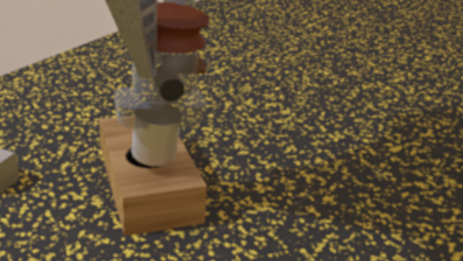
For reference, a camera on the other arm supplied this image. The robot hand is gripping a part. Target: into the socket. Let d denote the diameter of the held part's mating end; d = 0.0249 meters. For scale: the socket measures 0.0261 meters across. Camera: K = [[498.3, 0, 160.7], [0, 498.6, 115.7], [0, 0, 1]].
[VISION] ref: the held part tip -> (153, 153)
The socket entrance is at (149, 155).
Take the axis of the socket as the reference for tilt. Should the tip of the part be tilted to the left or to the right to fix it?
The tip should be tilted to the right.

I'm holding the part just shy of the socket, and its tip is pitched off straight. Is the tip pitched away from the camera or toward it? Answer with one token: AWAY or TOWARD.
AWAY

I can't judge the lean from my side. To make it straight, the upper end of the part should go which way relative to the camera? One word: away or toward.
away

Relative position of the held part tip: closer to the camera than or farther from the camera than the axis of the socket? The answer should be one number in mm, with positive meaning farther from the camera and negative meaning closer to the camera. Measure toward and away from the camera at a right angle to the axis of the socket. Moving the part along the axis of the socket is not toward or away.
-10.8

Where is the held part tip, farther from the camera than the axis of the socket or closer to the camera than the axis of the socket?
Closer
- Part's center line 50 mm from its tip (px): (164, 72)
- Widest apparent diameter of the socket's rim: 45 px
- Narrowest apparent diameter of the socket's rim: 24 px
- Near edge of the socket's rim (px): (149, 167)
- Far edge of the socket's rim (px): (149, 143)
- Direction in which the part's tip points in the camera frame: [-0.12, 0.86, 0.50]
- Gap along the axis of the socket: 7.8 mm
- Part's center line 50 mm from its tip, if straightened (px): (152, 69)
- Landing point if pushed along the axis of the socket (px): (153, 165)
